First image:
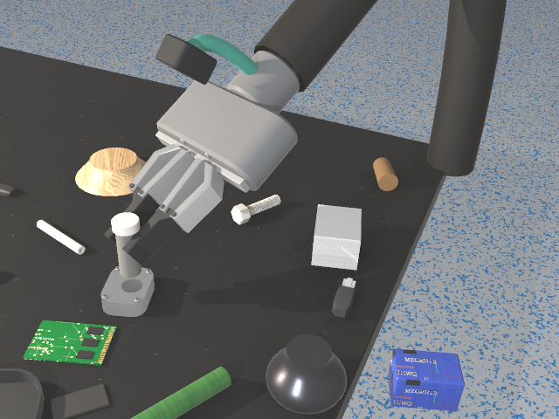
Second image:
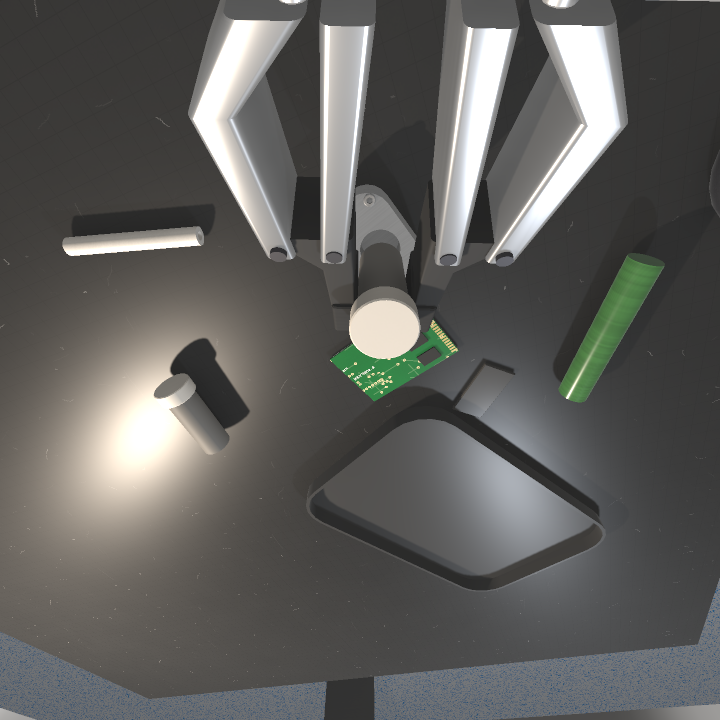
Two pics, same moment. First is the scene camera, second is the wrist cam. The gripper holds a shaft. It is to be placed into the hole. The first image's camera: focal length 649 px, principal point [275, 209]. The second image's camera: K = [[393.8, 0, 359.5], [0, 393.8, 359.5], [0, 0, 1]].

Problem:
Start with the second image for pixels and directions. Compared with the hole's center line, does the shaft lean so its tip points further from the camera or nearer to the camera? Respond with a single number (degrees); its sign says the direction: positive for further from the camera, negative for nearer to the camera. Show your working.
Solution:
Tip at [380, 263]
50 mm back along its center line: [384, 321]
If it were straight, that would be at [384, 321]
The difference has a component of 0.0 px further from the camera
At about 2.55 px/mm, that's 0.0 / 2.55 = 0.0 mm
Its rear end leans asin(0.0 / 50) = 0° that way
Answer: 0
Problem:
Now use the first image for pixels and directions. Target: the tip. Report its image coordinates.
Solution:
[130, 271]
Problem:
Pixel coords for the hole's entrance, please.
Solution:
[132, 285]
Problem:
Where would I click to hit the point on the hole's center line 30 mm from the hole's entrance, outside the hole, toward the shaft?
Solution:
[129, 259]
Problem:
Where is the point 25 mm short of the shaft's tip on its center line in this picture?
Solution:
[128, 248]
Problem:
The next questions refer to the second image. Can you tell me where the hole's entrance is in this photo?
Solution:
[380, 249]
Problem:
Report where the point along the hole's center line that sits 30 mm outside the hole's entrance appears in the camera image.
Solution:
[381, 276]
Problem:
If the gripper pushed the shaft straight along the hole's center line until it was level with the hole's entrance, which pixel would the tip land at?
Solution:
[380, 249]
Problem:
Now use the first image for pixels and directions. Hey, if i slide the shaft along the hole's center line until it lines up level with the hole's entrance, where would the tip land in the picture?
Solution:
[132, 285]
